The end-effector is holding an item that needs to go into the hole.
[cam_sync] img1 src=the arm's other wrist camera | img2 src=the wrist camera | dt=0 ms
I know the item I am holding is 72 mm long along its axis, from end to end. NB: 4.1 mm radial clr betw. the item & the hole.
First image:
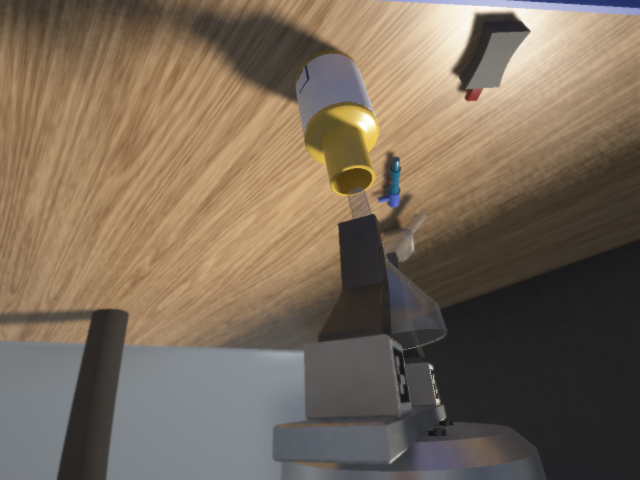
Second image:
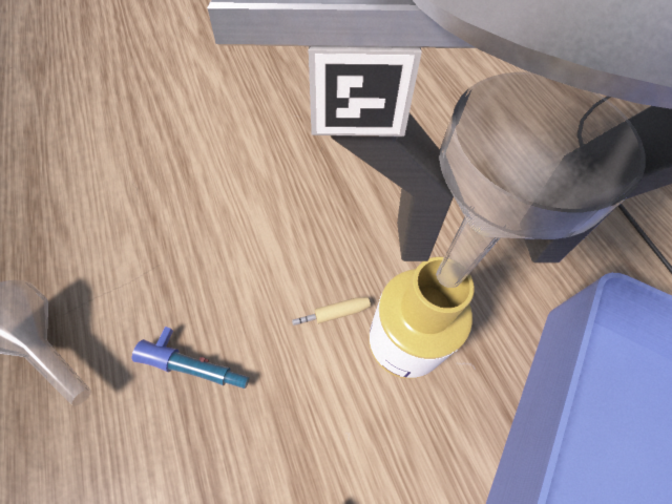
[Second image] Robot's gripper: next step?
It's lined up and straight, so guide it straight in.
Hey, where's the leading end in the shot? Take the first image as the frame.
(356, 193)
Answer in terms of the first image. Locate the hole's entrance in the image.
(352, 181)
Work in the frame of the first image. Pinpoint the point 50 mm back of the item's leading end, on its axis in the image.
(381, 288)
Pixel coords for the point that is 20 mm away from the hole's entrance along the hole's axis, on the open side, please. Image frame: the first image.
(361, 214)
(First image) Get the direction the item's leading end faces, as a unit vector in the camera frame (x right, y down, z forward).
[-0.14, -0.85, 0.50]
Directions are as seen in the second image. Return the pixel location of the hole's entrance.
(443, 283)
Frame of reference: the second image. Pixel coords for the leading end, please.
(449, 275)
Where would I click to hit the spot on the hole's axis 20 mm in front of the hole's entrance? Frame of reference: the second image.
(459, 260)
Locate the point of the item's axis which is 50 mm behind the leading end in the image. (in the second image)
(503, 196)
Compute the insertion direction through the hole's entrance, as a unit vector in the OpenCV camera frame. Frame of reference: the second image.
[0.00, 0.49, 0.87]
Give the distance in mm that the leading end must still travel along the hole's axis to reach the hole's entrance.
7.8 mm
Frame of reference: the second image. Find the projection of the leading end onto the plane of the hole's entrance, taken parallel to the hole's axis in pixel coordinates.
(443, 284)
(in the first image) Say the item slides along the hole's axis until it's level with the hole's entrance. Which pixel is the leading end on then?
(353, 181)
